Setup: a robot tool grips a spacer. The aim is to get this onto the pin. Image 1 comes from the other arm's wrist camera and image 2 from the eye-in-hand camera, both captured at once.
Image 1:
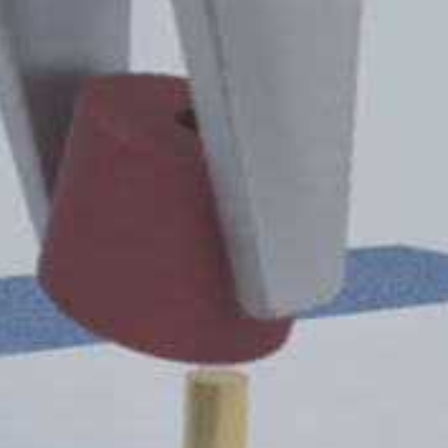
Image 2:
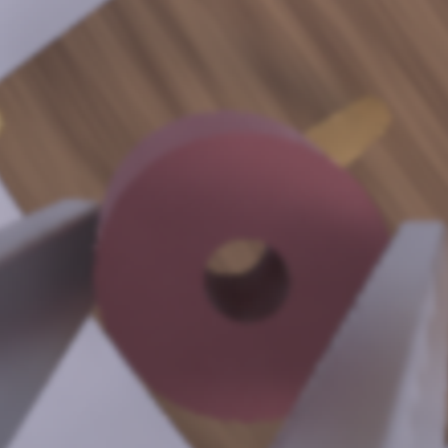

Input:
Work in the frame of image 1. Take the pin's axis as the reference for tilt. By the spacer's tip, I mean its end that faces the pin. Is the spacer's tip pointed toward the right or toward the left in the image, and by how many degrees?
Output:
Toward the left, 13°

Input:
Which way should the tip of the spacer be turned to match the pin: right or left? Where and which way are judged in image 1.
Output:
Right

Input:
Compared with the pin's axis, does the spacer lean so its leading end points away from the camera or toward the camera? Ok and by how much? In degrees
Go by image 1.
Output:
16° away

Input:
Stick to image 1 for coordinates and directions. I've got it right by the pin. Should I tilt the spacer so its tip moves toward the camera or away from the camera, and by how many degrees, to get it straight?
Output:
Tip toward the camera, 16°

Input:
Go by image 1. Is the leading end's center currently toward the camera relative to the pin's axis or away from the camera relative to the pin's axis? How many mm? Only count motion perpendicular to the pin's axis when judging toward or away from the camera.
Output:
0.2 mm away

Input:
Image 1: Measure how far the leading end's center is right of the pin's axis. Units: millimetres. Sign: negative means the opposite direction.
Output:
-6.1

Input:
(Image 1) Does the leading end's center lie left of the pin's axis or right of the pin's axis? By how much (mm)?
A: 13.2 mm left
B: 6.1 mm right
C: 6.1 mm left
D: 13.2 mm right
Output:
C
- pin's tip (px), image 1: (217, 375)
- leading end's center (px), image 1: (164, 296)
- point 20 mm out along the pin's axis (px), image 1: (223, 196)
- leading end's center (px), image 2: (228, 238)
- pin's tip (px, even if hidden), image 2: (279, 185)
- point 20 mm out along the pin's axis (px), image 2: (234, 218)
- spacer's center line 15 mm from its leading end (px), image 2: (241, 268)
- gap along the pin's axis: 8.6 mm
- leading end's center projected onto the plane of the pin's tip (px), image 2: (248, 222)
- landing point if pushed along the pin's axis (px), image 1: (161, 373)

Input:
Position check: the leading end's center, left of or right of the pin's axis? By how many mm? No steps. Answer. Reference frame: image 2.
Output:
3.9 mm left

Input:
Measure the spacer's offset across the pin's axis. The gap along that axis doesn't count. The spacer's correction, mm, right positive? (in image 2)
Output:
3.9 mm
